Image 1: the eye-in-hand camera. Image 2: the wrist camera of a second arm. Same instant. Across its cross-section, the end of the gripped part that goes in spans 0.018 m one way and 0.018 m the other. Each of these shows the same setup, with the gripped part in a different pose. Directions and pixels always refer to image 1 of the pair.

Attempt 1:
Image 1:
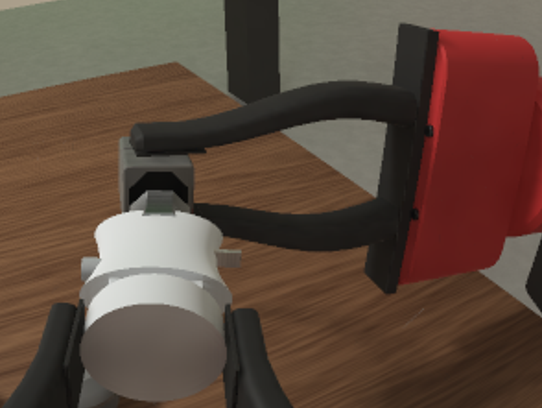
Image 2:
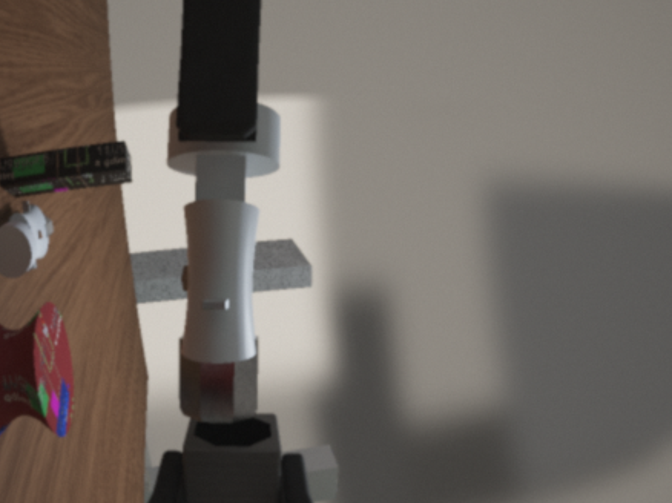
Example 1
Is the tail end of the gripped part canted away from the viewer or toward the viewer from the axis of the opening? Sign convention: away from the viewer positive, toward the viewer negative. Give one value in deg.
-2

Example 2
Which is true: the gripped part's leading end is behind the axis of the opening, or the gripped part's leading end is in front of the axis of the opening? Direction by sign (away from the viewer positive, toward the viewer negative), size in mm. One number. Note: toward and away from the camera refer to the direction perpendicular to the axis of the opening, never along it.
3.3

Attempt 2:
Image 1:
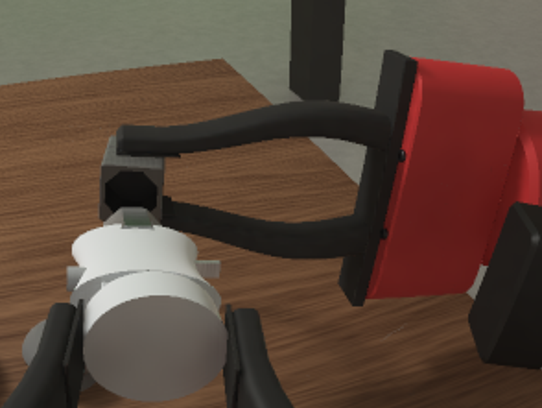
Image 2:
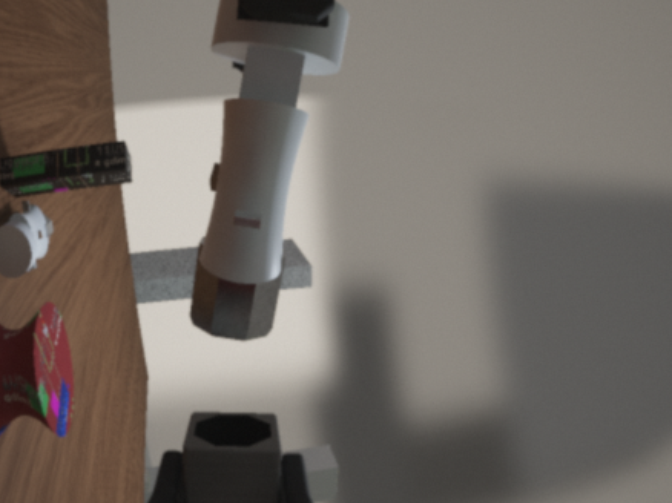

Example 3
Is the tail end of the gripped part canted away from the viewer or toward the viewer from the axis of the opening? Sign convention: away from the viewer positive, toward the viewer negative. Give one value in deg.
-8

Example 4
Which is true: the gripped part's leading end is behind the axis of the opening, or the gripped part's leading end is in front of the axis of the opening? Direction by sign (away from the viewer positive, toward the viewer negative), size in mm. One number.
0.7

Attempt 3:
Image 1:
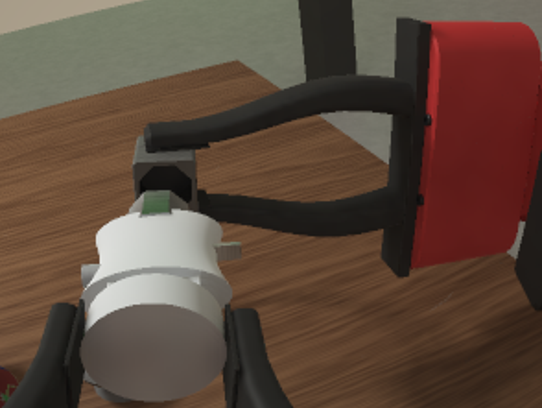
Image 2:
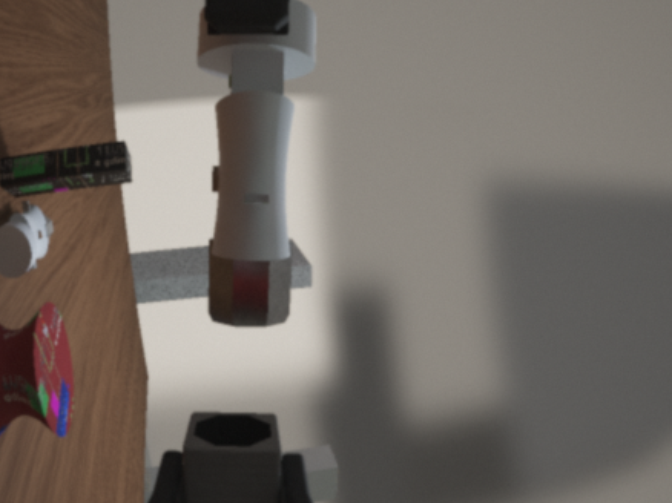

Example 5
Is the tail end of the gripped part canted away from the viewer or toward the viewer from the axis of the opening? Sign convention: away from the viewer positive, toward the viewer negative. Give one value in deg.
0

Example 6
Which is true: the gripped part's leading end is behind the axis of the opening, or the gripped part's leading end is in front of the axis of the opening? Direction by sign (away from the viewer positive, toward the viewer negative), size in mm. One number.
-3.0
